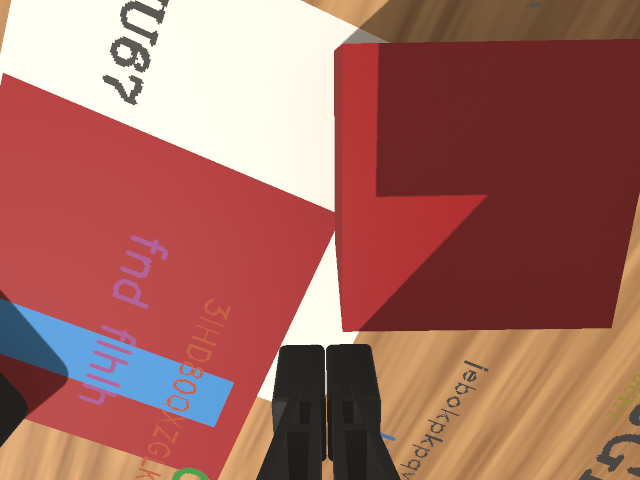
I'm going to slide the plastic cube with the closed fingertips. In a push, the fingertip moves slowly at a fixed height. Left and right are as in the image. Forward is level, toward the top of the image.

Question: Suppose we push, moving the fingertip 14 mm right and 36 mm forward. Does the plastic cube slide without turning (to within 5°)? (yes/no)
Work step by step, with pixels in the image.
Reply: The push goes from (325, 372) to (408, 195).
In the image, it goes mostly up.
The center of mass is at (453, 169).
The push's line passes left of the center of mass.
Pushing up, left of the center of mass, turns it clockwise.
Answer: no
